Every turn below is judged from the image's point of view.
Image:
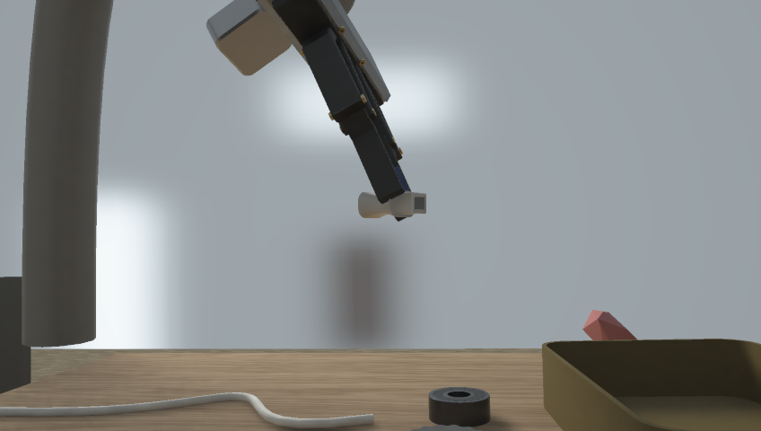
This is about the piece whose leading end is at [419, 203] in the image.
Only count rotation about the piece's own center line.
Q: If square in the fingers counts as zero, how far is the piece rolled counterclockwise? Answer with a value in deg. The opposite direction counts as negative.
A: 19
